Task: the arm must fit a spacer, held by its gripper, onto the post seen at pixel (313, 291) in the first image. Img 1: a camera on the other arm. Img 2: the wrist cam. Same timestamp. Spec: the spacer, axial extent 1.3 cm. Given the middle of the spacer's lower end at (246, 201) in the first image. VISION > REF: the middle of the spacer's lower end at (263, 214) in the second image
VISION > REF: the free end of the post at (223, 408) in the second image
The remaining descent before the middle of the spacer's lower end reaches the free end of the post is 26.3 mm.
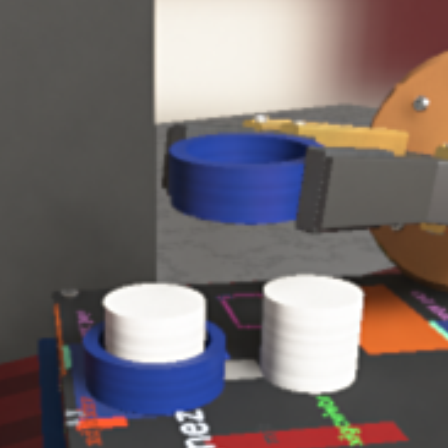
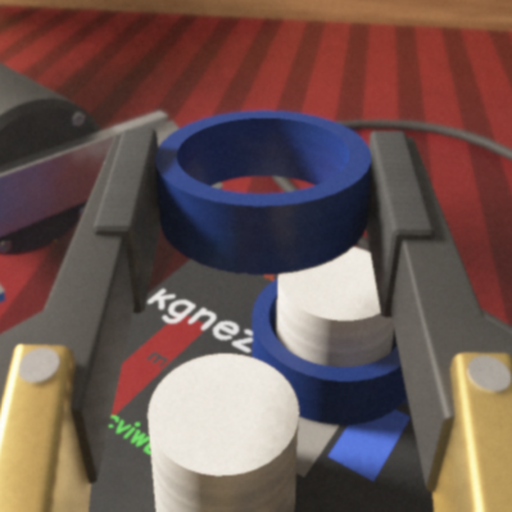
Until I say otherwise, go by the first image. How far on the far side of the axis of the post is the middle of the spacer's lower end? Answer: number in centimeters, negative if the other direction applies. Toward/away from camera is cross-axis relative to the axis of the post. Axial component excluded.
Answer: -1.14
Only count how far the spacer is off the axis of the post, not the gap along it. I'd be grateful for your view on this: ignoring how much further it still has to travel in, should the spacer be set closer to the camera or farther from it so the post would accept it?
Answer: farther
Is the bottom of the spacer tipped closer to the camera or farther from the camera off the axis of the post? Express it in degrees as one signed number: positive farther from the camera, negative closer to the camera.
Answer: +2
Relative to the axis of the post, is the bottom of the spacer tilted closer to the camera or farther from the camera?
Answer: farther
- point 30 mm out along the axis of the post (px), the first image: (321, 178)
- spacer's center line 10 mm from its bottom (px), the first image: (247, 160)
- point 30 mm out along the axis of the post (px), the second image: (220, 266)
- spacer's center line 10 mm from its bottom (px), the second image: (262, 165)
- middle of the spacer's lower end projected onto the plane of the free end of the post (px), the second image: (261, 327)
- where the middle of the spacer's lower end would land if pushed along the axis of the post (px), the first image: (242, 303)
